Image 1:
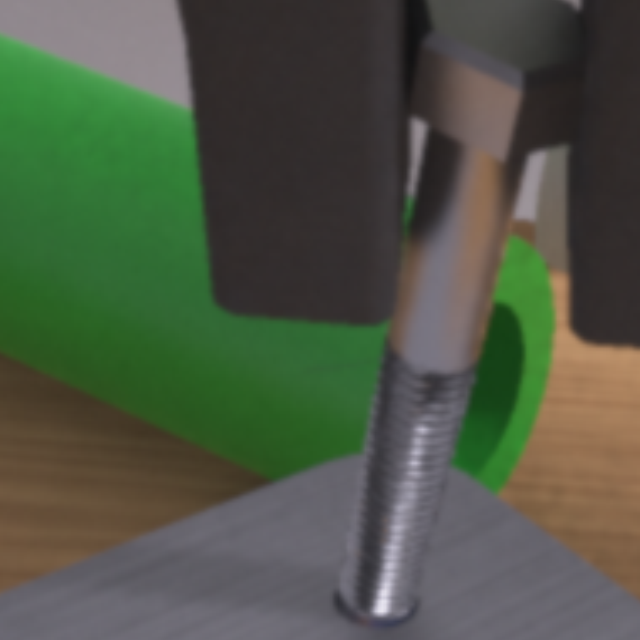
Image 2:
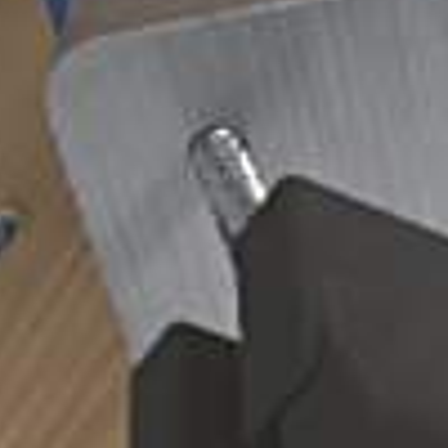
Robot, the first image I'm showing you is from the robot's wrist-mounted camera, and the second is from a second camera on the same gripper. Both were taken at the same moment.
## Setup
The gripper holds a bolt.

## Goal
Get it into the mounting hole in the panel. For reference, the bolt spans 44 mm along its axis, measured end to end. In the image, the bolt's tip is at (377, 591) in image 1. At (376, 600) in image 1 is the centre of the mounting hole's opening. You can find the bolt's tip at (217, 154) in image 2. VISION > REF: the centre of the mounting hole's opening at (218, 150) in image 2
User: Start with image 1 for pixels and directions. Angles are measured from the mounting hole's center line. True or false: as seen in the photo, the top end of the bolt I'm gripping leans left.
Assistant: False

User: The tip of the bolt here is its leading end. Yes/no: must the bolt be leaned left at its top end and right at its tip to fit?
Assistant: yes

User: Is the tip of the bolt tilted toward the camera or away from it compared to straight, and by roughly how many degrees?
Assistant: Away from the camera, 10°
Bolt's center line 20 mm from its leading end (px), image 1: (424, 380)
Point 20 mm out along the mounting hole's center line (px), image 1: (372, 354)
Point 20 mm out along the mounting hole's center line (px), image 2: (219, 275)
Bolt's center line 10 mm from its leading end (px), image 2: (240, 206)
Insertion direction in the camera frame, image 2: [0.01, -0.48, 0.88]
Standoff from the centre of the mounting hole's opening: 0.8 mm
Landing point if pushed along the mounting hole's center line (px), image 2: (217, 149)
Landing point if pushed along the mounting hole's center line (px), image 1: (377, 599)
